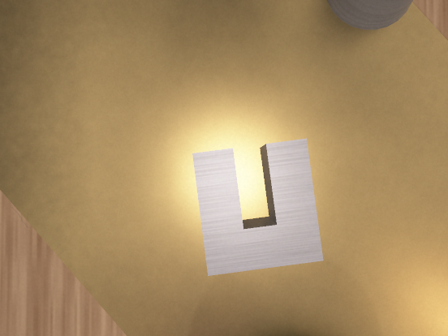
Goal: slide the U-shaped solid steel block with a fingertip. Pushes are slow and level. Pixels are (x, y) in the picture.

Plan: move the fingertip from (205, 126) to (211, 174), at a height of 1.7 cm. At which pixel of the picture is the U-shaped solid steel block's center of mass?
(255, 208)

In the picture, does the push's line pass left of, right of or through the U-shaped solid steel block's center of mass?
Left of it

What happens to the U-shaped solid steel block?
It slides, and turns counterclockwise by about 10° (seen from above).
